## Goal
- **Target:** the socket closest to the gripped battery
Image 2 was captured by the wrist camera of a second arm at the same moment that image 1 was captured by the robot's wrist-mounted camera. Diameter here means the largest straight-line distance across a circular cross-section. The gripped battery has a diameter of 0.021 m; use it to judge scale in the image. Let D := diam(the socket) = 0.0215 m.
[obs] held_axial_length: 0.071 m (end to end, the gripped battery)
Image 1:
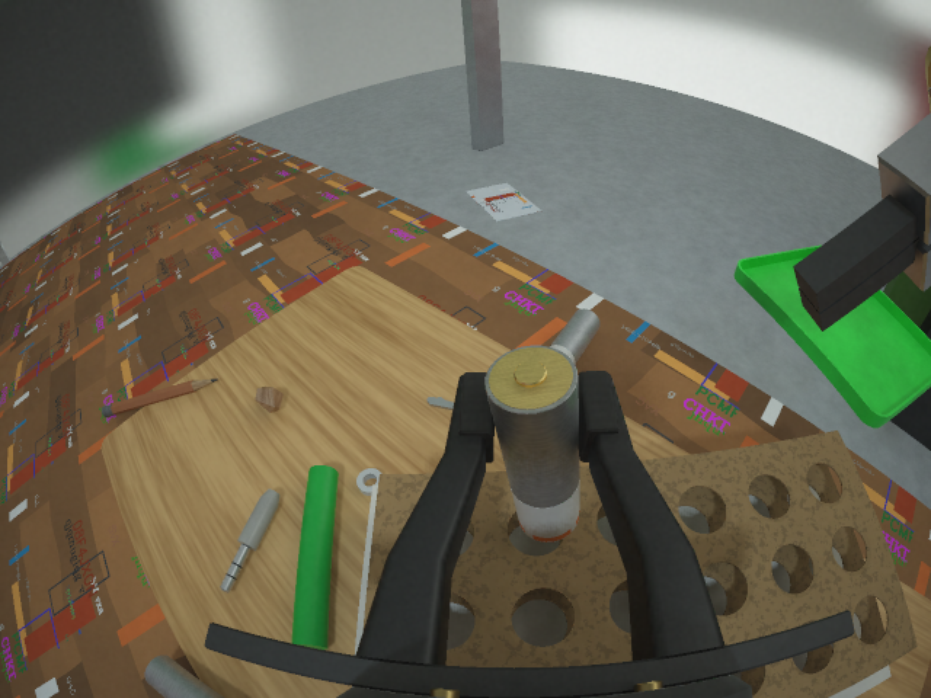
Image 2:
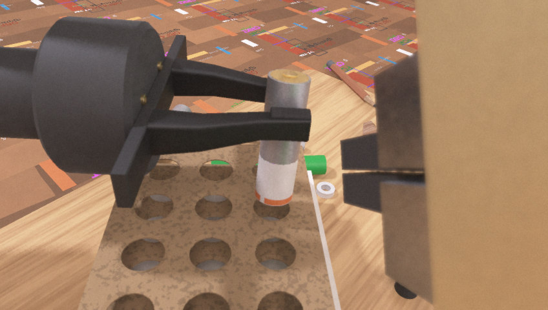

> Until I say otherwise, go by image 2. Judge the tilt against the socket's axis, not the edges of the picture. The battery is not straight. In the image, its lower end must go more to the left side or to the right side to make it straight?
right
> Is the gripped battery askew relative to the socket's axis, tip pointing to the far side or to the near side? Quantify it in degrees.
near side, 8 deg
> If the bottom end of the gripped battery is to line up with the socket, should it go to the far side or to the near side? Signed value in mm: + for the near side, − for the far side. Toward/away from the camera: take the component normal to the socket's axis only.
-3
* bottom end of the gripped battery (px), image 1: (548, 515)
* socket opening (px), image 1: (536, 528)
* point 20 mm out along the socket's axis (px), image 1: (540, 505)
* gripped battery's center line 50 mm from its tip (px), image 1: (538, 429)
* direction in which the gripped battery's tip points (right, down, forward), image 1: [0.20, 0.73, 0.65]
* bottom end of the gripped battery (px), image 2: (273, 195)
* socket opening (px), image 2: (271, 206)
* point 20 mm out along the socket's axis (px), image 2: (274, 180)
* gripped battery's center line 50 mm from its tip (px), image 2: (284, 113)
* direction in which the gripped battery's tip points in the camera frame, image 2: [-0.11, 0.87, 0.49]
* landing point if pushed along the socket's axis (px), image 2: (271, 210)
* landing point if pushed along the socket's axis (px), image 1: (546, 527)
